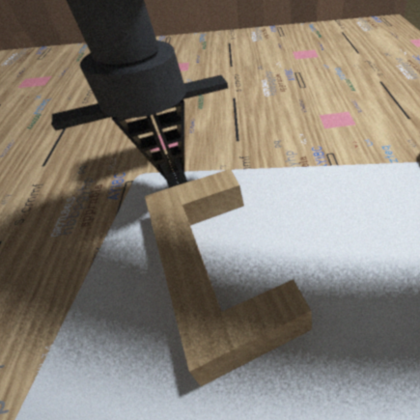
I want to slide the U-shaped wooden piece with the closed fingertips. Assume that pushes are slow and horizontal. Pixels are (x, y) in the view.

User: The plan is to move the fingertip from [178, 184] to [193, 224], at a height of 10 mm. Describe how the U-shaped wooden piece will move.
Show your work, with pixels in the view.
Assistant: In the view, it goes mostly down.
The center of mass is at [205, 260].
The push's line passes through the center of mass.
Pushing down, through the center of mass, slides it with almost no turn.
Answer: It slides along with almost no turn.
